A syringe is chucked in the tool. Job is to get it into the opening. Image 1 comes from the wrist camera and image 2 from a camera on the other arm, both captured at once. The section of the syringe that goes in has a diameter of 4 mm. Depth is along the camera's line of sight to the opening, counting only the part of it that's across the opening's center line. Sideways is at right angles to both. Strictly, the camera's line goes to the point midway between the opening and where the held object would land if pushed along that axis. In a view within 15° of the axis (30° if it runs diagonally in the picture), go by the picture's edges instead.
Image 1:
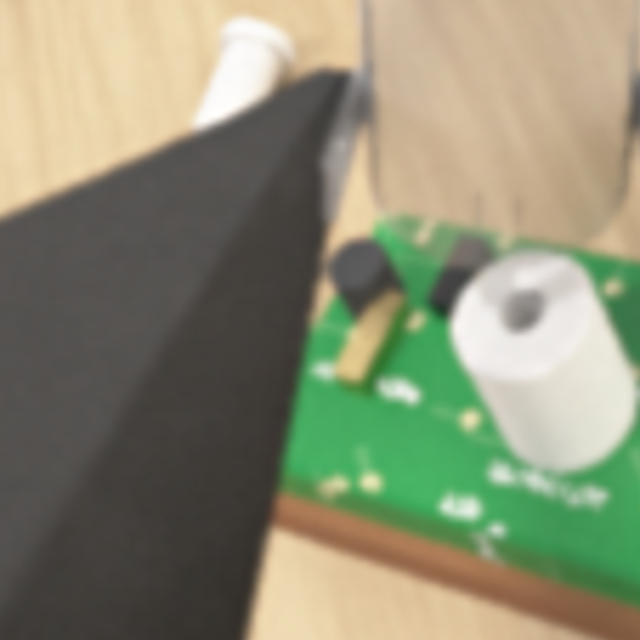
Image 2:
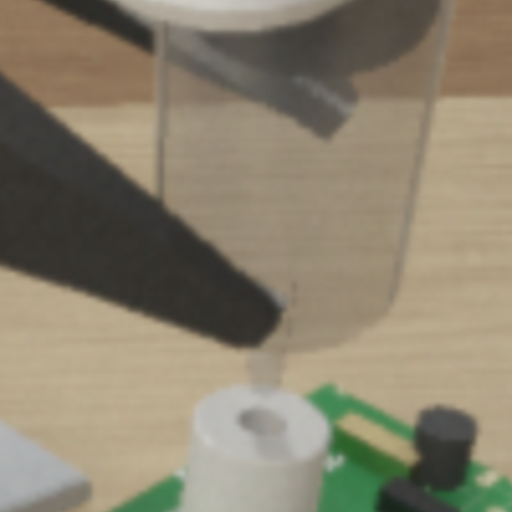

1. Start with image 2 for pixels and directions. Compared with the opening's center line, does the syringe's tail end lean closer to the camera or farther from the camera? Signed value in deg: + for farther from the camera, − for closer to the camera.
-18
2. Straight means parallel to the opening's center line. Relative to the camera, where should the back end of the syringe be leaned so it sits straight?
Away from the camera
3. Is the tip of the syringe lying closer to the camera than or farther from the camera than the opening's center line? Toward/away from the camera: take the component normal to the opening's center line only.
Farther
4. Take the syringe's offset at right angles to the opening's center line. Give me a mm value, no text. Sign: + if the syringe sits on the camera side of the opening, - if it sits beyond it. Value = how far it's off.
-1
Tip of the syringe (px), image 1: (497, 294)
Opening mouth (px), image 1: (521, 310)
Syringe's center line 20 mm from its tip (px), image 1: (499, 139)
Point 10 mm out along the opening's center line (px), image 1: (488, 242)
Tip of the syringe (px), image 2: (264, 383)
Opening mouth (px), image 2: (262, 421)
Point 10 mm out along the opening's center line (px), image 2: (276, 333)
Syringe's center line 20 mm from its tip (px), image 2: (280, 236)
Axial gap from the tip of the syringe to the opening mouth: 4 mm
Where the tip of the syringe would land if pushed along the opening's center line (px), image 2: (259, 414)
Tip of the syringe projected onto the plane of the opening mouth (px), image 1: (509, 318)
